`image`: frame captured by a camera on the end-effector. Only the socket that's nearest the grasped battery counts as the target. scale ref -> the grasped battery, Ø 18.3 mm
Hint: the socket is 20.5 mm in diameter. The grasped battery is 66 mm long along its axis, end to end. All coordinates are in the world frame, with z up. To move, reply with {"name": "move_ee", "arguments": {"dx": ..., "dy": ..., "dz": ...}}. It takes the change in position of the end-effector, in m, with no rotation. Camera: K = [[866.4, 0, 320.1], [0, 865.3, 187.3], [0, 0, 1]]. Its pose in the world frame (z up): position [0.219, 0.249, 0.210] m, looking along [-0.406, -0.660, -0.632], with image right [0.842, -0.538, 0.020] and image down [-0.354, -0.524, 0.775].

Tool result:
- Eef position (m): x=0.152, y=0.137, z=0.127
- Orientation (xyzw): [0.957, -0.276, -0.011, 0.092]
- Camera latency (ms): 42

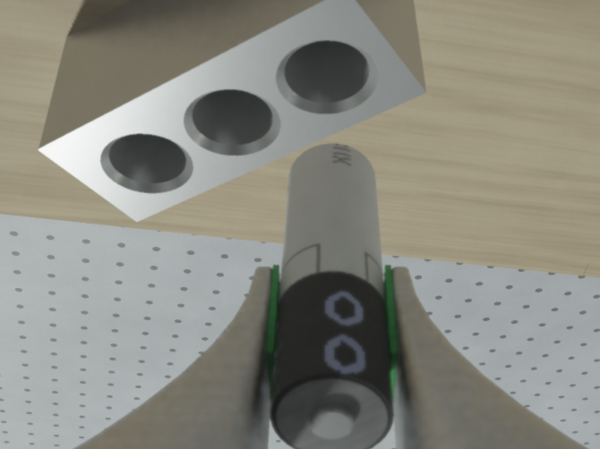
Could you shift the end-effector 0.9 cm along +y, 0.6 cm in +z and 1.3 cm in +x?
{"name": "move_ee", "arguments": {"dx": 0.013, "dy": 0.009, "dz": 0.006}}
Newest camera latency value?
42 ms
